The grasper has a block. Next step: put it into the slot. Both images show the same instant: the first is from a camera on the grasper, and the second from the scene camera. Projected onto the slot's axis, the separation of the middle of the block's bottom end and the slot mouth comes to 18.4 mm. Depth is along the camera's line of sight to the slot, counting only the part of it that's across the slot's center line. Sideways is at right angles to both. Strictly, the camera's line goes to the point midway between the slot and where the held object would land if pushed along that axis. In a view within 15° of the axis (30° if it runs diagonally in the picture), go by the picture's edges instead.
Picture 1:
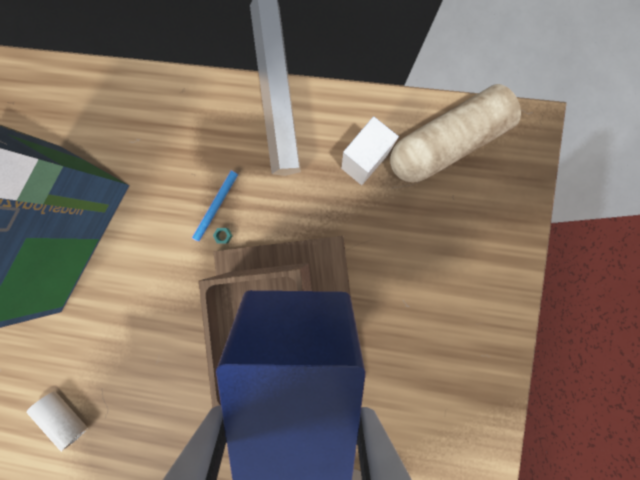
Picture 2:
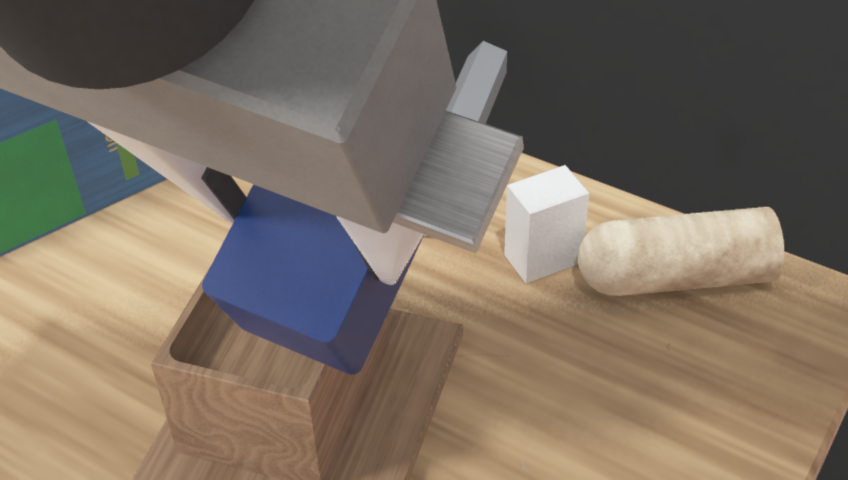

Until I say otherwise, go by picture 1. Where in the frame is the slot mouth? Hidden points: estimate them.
[256, 342]

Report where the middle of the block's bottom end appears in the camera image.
[297, 346]

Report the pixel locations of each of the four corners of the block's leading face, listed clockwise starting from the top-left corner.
[242, 289], [351, 291], [342, 394], [251, 393]

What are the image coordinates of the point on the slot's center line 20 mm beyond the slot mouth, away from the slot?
[243, 359]

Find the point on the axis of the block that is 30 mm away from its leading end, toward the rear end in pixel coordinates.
[292, 420]

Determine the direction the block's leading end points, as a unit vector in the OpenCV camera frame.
[0.00, -0.41, 0.91]

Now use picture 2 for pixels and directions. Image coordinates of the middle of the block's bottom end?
[336, 269]

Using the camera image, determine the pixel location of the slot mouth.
[271, 302]

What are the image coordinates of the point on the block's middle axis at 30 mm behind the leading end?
[312, 231]

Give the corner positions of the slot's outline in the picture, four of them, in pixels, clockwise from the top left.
[243, 225], [370, 251], [303, 391], [163, 357]

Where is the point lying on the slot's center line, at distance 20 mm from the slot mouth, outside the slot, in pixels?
[263, 255]

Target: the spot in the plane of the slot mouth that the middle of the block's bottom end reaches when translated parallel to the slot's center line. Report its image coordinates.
[340, 312]

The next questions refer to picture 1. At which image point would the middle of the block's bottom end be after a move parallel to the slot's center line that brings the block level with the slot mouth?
[301, 333]

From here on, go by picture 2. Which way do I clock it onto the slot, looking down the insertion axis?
Counterclockwise

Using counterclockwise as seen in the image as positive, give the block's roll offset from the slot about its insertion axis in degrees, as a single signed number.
-9

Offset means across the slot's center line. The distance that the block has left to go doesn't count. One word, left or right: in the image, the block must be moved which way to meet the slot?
left

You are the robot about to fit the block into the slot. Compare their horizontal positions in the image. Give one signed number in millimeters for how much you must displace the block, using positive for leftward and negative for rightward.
+19.9 mm

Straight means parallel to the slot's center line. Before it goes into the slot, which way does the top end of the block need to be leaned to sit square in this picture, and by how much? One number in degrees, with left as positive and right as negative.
-11°

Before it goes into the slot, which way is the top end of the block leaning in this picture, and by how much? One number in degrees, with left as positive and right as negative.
11°

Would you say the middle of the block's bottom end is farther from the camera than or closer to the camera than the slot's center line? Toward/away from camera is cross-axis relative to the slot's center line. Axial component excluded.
Closer

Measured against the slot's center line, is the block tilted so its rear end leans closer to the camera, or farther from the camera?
Closer

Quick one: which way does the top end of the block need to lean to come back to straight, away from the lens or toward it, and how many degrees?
Away from the lens, 23°

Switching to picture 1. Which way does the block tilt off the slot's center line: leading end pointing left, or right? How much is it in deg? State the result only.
Left, 15°

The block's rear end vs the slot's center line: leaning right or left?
Right

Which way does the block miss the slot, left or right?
right

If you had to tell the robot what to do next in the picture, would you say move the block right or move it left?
I'd say move it left.
